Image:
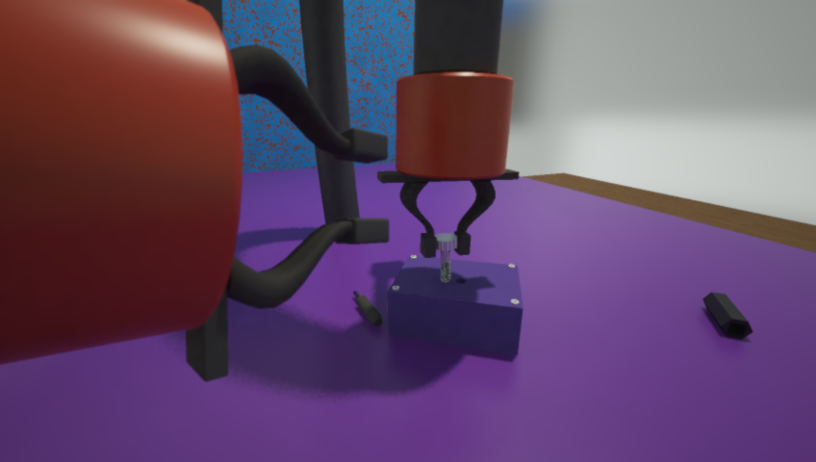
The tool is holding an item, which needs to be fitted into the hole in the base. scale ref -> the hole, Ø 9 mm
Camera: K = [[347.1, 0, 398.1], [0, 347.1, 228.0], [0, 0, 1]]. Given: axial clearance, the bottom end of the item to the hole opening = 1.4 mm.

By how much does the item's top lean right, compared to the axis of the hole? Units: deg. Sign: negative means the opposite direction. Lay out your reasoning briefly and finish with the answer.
Bottom at (445, 280)
30 mm back along its center line: (445, 246)
If it were straight, that would be at (446, 246)
The difference has a component of 1.7 px left
At about 1.28 px/mm, that's 1.7 / 1.28 = 1.3 mm
Its top leans asin(1.3 / 30) = 2° that way, so its bottom points right
=> -2
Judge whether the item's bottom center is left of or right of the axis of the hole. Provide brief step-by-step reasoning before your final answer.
Bottom at (445, 280), hole at (460, 280)
Gap along the axis ≈ 1.4 mm
Pushed straight in, it lands at (445, 281)
Its miss has a component of 14.5 px left
Scale that way ≈ 1.23 px/mm
Offset = 14.5 / 1.23 = 11.8 mm
=> left
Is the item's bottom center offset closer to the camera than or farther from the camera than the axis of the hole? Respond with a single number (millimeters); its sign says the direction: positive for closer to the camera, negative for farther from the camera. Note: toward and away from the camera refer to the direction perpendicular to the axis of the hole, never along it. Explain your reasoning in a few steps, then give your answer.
Bottom at (445, 280), hole at (460, 280)
Gap along the axis ≈ 1.4 mm
Pushed straight in, it lands at (445, 281)
Its miss has a component of 2.2 px closer to the camera
Scale that way ≈ 0.56 px/mm
Offset = 2.2 / 0.56 = 3.9 mm
=> 3.9
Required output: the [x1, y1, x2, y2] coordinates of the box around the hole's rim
[454, 278, 465, 283]
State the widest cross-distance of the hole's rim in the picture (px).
11 px
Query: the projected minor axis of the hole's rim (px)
5 px
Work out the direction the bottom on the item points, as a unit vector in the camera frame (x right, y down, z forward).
[0.06, 0.94, 0.32]
